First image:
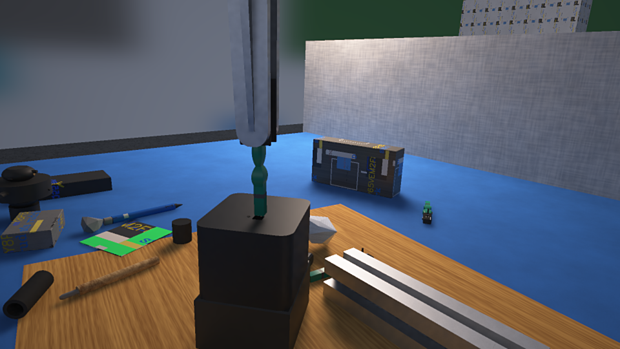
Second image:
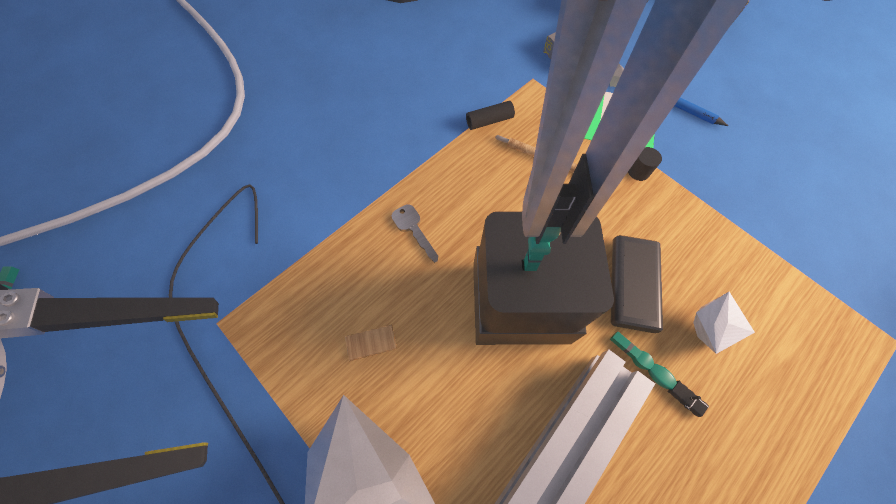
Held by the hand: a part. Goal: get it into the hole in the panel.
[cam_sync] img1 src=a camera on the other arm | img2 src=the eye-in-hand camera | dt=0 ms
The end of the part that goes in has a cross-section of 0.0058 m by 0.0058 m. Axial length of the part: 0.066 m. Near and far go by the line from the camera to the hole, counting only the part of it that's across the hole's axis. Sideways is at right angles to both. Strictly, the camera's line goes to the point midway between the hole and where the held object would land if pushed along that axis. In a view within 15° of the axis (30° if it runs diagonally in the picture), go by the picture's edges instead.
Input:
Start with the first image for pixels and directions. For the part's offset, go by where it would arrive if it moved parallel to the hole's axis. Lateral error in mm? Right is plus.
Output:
1.4 mm
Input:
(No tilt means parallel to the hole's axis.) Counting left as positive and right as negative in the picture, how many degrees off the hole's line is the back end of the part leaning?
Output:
2°
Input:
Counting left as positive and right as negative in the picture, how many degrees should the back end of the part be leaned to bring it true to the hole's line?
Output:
-2°
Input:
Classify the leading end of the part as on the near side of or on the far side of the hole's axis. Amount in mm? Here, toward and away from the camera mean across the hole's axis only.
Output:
0.0 mm
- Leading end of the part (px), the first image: (260, 214)
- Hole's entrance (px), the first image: (258, 217)
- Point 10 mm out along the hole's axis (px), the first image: (258, 201)
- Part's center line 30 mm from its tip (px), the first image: (259, 163)
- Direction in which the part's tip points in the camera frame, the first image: [-0.01, 0.96, 0.27]
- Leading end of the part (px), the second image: (529, 265)
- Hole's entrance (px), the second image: (527, 264)
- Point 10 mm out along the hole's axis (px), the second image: (531, 257)
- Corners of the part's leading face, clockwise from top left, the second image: (523, 260), (535, 260), (536, 271), (524, 271)
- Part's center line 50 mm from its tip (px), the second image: (553, 214)
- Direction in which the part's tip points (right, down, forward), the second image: [0.00, 0.43, 0.90]
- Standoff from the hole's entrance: 2.3 mm
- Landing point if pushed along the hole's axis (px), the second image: (529, 267)
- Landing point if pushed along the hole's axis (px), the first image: (260, 217)
